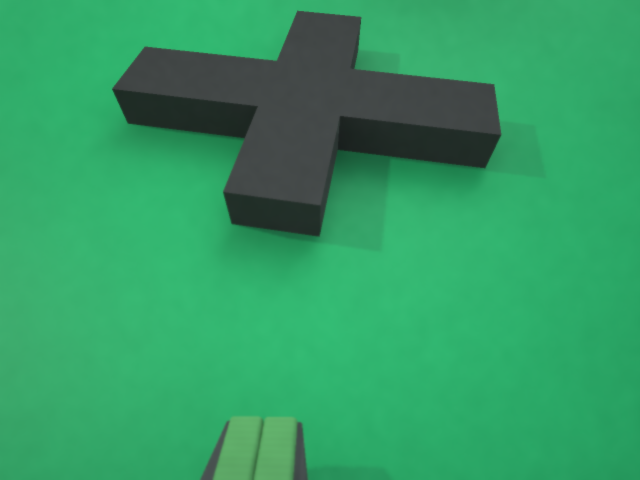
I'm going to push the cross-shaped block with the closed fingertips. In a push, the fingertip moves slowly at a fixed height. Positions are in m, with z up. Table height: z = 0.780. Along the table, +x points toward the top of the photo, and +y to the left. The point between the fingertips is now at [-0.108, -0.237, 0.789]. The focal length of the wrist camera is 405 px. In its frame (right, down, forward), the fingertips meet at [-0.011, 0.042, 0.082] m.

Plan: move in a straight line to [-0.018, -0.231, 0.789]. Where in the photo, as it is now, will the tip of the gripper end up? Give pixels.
[265, 146]

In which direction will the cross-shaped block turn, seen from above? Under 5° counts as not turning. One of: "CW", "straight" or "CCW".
CW
